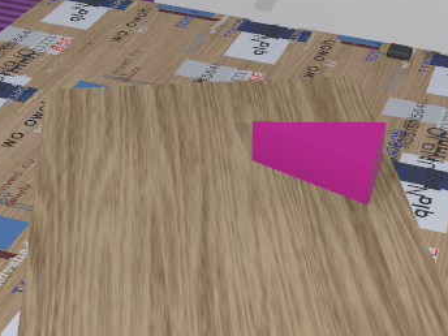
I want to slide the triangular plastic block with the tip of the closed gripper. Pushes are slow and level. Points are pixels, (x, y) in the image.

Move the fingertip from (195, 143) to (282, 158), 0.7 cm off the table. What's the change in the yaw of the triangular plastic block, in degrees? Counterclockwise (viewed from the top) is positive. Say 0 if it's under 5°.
0
